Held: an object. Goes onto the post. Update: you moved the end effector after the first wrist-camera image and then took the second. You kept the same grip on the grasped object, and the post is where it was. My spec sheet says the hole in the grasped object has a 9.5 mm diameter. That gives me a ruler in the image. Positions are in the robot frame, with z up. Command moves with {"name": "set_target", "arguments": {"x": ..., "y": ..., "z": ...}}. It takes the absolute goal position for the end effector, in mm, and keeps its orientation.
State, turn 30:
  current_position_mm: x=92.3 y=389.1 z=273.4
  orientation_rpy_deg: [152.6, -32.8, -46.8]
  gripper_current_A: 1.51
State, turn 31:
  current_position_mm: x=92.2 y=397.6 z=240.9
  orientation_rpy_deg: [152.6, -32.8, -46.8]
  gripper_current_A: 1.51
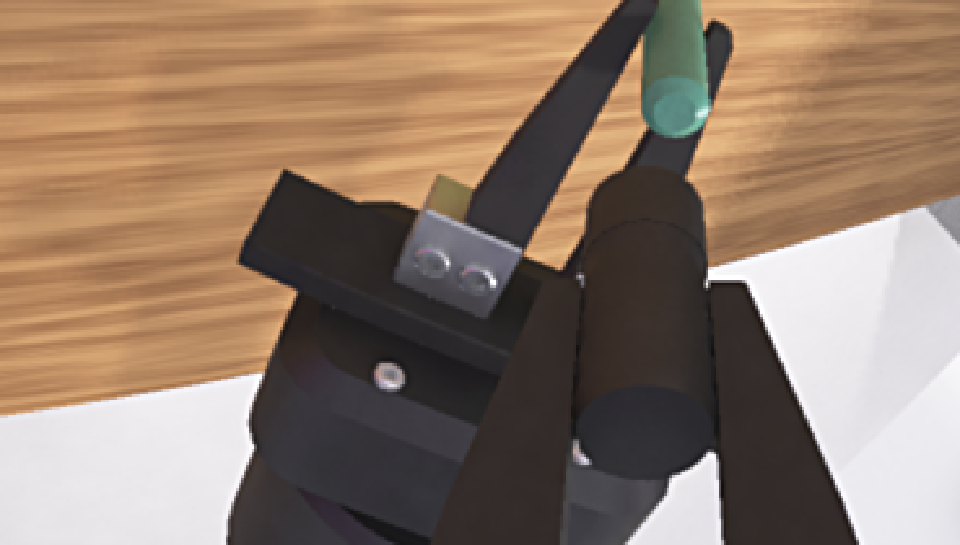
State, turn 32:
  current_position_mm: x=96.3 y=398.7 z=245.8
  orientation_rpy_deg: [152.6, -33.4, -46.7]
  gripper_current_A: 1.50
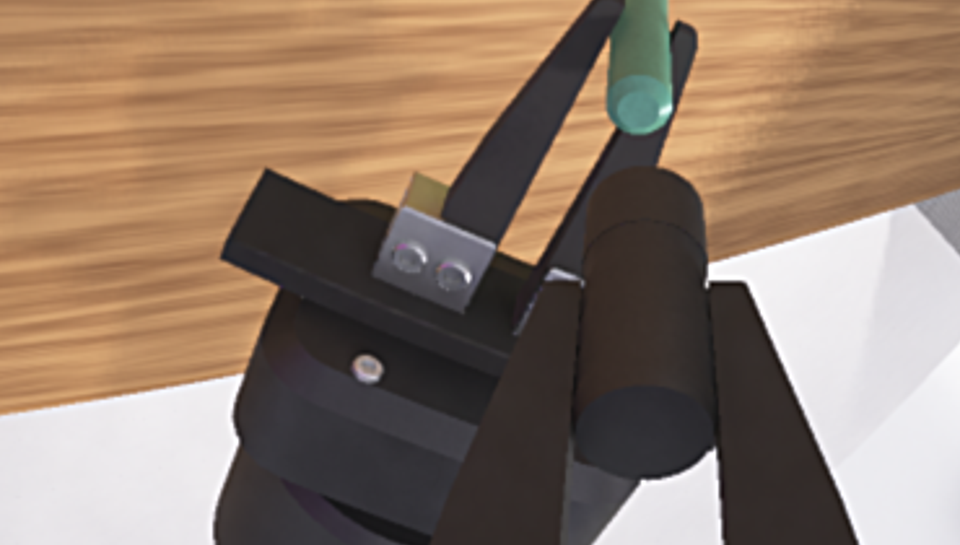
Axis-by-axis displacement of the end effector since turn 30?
x=4.0 y=9.6 z=-27.6

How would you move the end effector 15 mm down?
{"name": "set_target", "arguments": {"x": 96.3, "y": 398.7, "z": 230.8}}
